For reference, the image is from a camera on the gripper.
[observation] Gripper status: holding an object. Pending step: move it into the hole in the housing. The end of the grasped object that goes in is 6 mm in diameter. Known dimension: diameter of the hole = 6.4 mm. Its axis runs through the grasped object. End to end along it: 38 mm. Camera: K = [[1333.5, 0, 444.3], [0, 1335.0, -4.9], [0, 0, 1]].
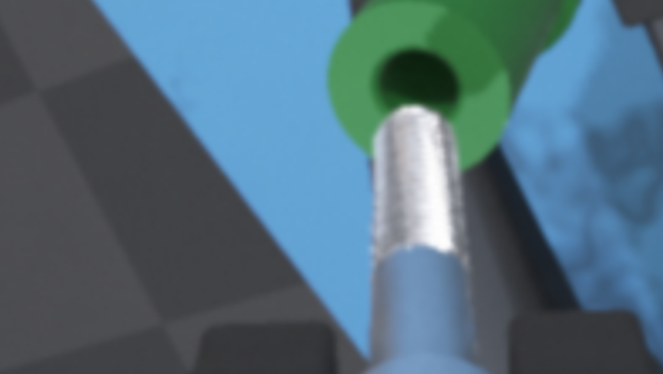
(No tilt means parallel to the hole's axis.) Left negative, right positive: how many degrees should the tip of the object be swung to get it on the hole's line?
16.0°
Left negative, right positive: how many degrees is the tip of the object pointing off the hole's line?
-16.0°
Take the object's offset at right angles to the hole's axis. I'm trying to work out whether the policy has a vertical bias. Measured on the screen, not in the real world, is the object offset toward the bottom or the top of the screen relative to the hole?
Bottom
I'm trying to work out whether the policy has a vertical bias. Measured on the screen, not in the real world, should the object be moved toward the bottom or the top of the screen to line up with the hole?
Top
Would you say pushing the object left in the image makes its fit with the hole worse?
No
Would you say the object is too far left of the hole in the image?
No
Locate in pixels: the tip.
[415, 142]
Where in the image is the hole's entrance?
[416, 90]
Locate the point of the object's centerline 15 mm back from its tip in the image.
[419, 250]
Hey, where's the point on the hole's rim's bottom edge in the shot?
[417, 128]
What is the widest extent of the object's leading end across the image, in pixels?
80
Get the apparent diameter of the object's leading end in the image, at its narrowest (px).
72
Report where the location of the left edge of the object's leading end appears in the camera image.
[375, 143]
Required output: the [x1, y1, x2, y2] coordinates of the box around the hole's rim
[376, 51, 457, 128]
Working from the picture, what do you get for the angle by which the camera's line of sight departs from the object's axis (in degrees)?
26.0
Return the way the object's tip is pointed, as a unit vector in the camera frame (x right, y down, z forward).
[-0.04, -0.34, 0.94]
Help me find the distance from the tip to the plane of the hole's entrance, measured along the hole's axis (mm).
5
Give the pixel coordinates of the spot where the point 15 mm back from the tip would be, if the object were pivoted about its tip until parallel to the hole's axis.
[351, 248]
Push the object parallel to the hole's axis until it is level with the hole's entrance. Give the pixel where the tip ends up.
[433, 112]
